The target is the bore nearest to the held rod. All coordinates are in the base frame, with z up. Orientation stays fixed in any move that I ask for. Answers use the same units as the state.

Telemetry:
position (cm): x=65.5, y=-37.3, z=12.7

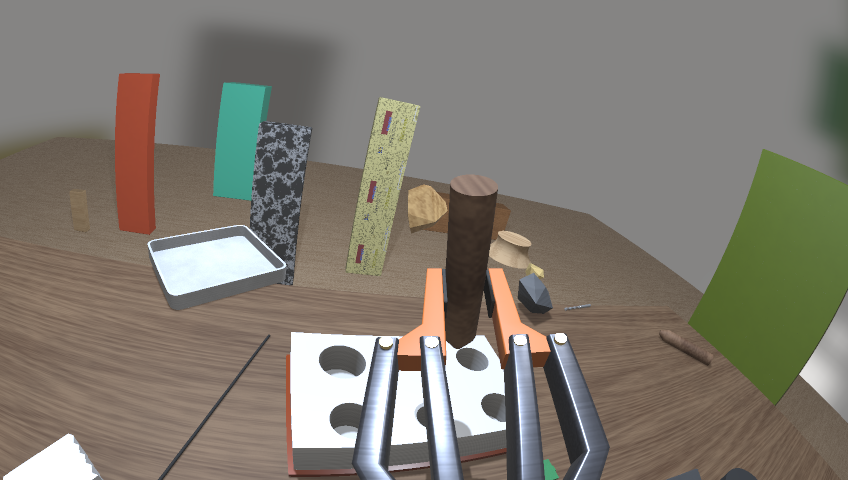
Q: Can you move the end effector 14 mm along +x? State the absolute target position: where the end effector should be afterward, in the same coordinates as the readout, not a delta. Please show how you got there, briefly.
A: Now at x=65.5, y=-37.3, z=12.7
Move by x=1.4, y=0.0, z=0.0
x: 65.5 + 1.4 = 66.9
y: -37.3 + 0.0 = -37.3
z: 12.7 + 0.0 = 12.7
=> x=66.9, y=-37.3, z=12.7

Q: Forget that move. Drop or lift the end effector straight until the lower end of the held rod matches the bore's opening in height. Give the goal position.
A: x=65.5, y=-37.3, z=7.2
